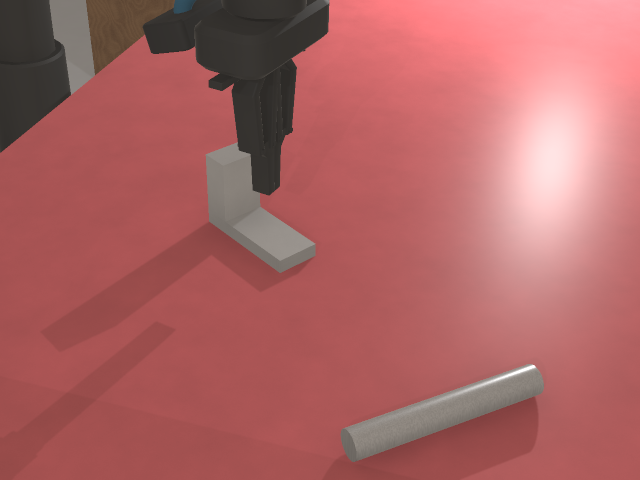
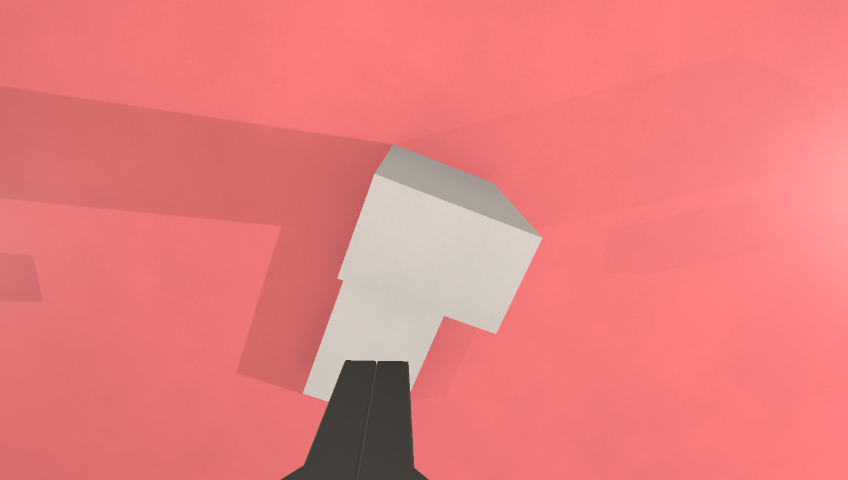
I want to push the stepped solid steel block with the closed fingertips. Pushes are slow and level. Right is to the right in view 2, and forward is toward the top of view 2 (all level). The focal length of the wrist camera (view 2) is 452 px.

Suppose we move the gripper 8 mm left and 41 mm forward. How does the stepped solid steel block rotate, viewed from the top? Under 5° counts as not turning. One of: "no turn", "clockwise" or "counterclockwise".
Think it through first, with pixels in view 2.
The push goes from [376, 386] to [336, 239].
In view 2, it goes mostly up.
The center of mass is at [413, 261]. Projected to the push's height, it's at [411, 300].
The push's line passes left of the center of mass.
Pushing up, left of the center of mass, turns it clockwise.
Answer: clockwise

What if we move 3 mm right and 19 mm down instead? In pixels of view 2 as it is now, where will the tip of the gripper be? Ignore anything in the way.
[393, 348]

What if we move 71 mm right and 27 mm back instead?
[630, 467]

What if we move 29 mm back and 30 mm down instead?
[387, 408]
